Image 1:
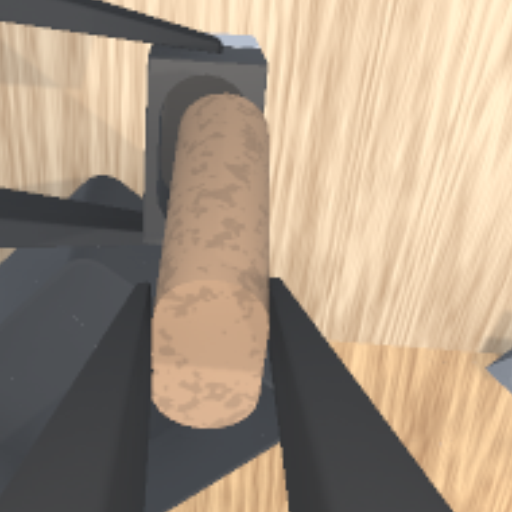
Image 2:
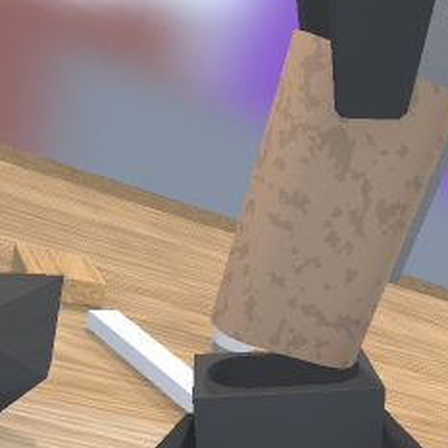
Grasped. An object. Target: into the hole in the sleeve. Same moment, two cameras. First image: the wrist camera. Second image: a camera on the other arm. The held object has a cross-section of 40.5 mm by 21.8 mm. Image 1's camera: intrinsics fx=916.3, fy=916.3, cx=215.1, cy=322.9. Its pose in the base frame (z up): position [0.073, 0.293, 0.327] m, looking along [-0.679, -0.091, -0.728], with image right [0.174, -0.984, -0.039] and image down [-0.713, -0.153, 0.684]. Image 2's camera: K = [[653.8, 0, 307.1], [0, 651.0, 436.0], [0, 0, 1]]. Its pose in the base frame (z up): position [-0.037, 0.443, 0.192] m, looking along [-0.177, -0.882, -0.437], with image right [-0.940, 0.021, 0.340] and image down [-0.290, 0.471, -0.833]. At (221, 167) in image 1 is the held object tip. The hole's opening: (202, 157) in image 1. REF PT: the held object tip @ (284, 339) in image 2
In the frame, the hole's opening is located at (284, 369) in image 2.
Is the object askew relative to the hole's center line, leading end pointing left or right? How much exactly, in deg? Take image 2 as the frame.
19° left
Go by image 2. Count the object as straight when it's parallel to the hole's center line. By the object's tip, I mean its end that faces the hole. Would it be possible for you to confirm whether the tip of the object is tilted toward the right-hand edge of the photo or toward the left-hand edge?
It is tilted toward the left-hand edge.
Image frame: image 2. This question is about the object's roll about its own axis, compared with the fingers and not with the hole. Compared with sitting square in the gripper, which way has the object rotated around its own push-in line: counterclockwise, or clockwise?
It has rotated clockwise, by 5 degrees.
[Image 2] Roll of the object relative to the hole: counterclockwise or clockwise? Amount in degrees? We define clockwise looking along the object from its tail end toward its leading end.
0°
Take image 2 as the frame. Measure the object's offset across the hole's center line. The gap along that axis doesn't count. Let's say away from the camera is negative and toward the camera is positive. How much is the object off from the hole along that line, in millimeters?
-4.6 mm
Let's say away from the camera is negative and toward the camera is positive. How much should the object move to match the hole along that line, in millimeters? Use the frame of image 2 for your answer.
+4.6 mm
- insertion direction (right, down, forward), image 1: [-0.02, -0.41, 0.91]
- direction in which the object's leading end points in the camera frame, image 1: [0.04, -0.68, 0.74]
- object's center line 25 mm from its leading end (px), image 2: (315, 250)
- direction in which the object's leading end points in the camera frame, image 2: [-0.33, 0.83, 0.44]
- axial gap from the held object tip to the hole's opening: 6.7 mm
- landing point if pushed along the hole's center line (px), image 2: (284, 362)
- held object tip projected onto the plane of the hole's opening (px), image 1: (220, 160)
